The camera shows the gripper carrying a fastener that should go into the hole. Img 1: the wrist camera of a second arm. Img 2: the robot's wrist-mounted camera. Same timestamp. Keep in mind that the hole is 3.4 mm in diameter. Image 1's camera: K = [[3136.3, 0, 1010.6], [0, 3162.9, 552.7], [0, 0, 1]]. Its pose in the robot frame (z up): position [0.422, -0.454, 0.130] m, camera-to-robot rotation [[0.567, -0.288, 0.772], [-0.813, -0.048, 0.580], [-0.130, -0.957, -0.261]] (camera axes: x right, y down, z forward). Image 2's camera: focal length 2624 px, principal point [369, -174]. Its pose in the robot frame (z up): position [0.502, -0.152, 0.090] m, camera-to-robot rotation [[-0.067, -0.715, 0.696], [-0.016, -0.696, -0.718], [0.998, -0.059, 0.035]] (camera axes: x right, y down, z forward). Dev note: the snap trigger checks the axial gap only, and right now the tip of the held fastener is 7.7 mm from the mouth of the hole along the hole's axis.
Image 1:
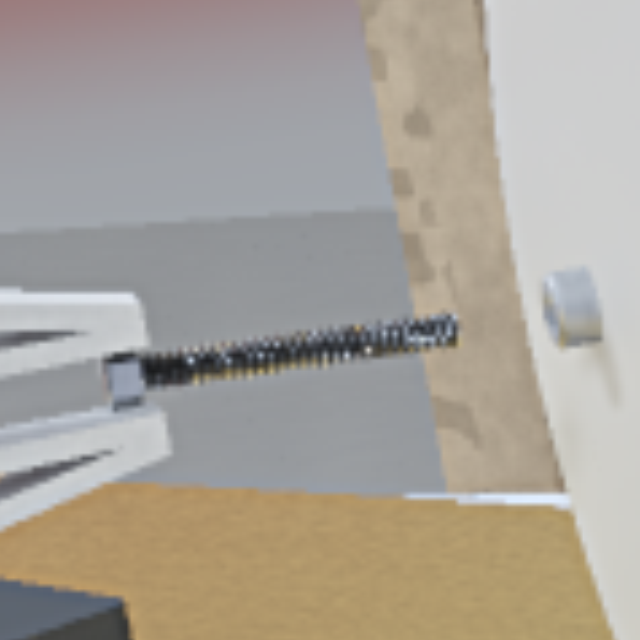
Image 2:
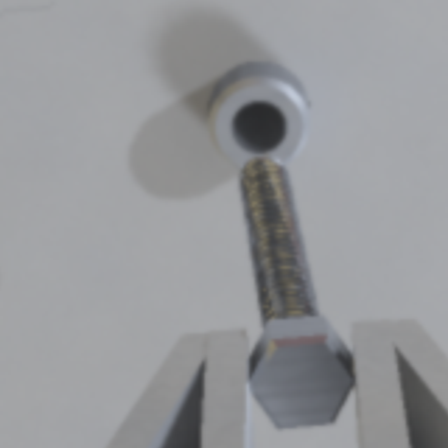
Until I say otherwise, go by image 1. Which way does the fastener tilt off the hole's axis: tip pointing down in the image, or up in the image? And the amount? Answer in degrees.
down, 3°
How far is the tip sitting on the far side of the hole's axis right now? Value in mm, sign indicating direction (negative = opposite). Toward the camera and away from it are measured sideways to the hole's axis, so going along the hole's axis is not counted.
0
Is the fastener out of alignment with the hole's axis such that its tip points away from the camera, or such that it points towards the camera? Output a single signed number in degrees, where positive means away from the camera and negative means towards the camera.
+1
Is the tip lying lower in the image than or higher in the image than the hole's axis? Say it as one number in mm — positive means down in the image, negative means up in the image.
0
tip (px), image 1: [456, 329]
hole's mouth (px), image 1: [549, 312]
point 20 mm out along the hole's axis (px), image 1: [300, 361]
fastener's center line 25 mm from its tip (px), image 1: [132, 374]
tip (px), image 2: [263, 178]
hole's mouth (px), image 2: [259, 127]
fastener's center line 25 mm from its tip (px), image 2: [299, 365]
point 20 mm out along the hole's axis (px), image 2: [261, 253]
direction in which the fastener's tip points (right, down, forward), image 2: [-0.11, -0.23, 0.97]
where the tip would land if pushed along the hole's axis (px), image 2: [262, 133]
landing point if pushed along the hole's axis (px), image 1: [550, 310]
